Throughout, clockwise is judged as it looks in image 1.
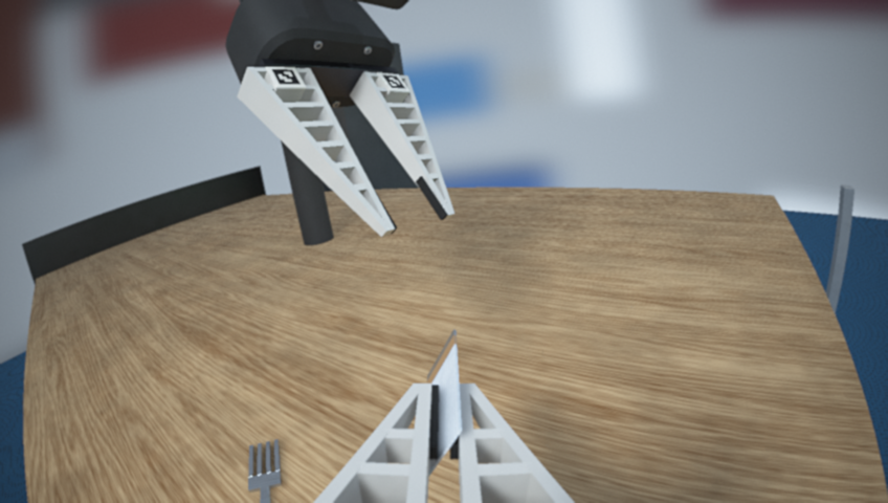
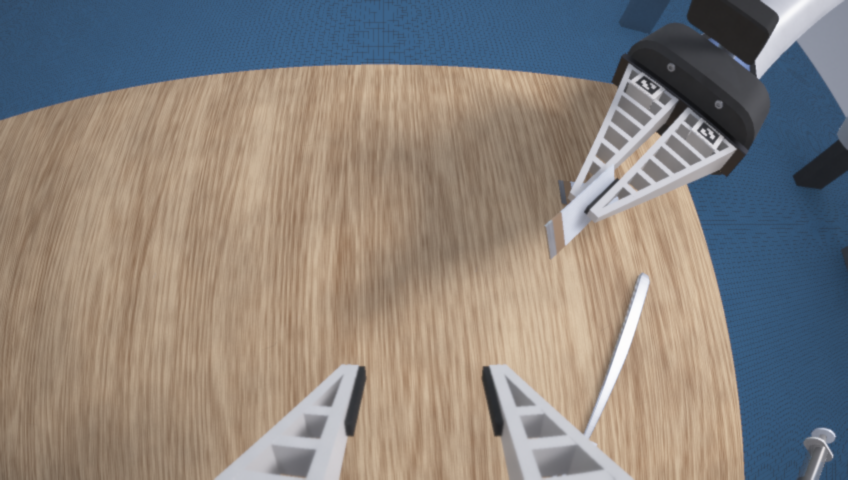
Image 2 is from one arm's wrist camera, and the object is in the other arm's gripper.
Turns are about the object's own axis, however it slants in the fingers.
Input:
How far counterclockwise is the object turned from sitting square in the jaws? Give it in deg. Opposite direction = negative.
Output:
-26
